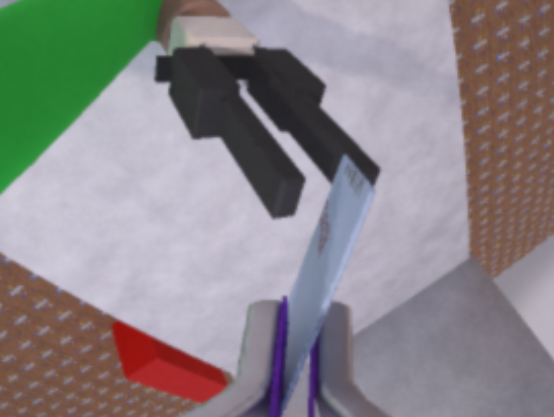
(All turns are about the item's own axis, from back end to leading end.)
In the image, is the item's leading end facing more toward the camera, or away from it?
away
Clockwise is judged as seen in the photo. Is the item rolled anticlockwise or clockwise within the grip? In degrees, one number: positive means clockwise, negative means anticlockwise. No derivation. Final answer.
20
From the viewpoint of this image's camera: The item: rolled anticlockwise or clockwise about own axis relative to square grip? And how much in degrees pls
20 deg clockwise
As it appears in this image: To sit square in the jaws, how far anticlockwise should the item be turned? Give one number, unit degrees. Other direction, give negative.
20
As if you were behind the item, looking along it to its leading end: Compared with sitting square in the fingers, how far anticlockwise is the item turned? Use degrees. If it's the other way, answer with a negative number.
-20
